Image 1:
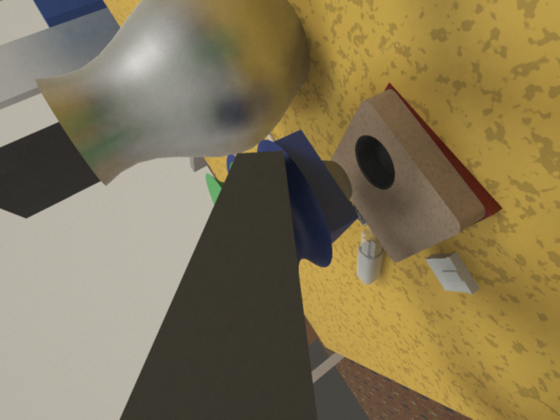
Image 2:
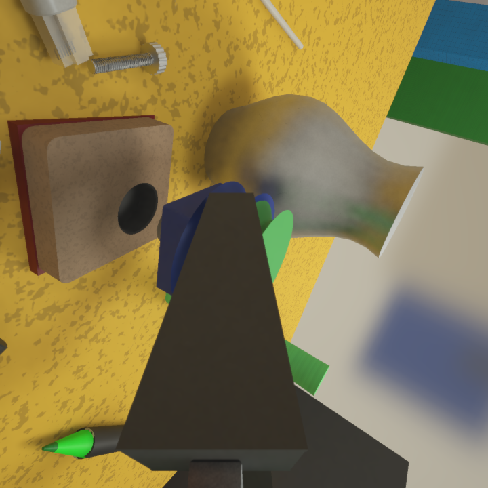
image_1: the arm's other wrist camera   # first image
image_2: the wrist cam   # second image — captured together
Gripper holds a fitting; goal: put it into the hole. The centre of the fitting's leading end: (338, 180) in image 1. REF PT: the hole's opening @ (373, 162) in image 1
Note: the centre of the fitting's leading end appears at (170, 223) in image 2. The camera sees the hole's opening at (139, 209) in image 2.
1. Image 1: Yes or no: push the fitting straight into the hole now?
Yes. It's lined up and straight, so push it straight in.
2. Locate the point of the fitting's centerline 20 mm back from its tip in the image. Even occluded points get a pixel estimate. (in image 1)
(299, 200)
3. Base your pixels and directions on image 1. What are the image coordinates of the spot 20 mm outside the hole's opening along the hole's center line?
(337, 181)
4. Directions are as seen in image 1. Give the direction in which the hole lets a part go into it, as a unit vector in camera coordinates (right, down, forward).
[0.86, -0.44, 0.28]
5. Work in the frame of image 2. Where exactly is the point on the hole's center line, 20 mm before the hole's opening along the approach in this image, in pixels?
(171, 224)
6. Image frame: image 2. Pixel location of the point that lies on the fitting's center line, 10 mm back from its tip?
(187, 231)
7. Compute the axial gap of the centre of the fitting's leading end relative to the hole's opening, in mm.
19 mm
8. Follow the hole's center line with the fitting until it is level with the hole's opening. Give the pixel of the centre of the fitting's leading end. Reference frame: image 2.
(139, 208)
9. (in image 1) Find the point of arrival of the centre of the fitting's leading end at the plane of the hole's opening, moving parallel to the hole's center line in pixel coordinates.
(373, 162)
